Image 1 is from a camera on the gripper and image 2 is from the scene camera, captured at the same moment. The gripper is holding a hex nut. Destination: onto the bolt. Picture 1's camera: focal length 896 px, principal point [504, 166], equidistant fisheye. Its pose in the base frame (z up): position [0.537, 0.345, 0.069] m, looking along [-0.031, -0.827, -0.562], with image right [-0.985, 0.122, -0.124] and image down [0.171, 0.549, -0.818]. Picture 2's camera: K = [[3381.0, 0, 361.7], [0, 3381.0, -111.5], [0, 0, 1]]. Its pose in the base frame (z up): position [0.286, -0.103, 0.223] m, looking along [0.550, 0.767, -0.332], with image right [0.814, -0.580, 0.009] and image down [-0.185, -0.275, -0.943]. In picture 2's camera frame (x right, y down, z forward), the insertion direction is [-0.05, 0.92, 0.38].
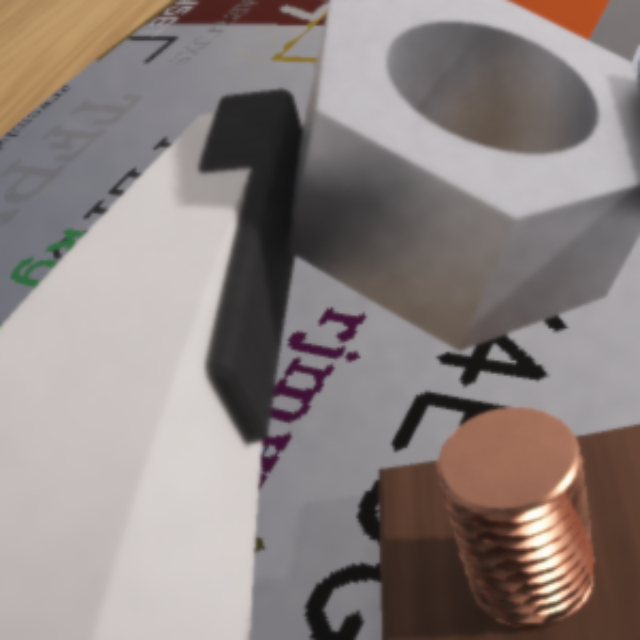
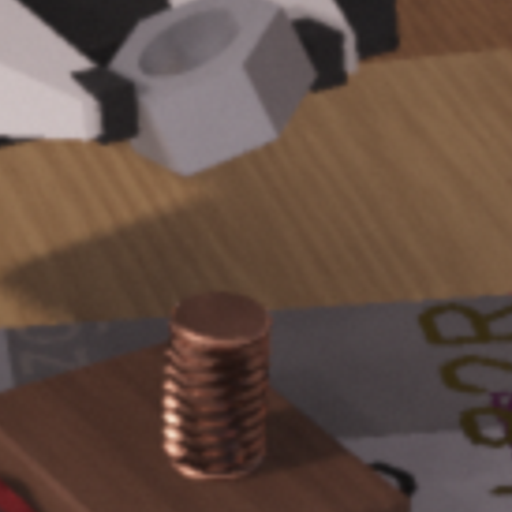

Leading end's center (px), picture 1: [447, 213]
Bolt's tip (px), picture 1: [507, 455]
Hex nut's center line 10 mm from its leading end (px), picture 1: [480, 119]
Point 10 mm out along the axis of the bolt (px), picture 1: [494, 390]
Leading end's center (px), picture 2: [226, 115]
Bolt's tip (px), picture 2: [220, 315]
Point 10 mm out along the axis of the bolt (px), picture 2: [222, 257]
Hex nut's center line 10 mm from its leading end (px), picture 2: [199, 62]
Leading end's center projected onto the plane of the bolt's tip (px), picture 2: [219, 308]
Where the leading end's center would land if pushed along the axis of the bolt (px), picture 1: [500, 470]
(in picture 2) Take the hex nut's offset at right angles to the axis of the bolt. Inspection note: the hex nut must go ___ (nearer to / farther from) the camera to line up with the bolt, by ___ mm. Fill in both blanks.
Nearer to, 2 mm
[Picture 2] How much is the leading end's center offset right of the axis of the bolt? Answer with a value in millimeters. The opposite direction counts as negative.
0
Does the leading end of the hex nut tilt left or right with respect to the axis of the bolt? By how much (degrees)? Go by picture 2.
25.5° right
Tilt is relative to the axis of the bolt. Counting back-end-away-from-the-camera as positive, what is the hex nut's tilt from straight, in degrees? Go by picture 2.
-5.0 degrees
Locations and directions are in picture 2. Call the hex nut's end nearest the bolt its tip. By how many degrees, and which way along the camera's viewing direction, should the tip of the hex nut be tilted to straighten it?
5.0° toward the camera
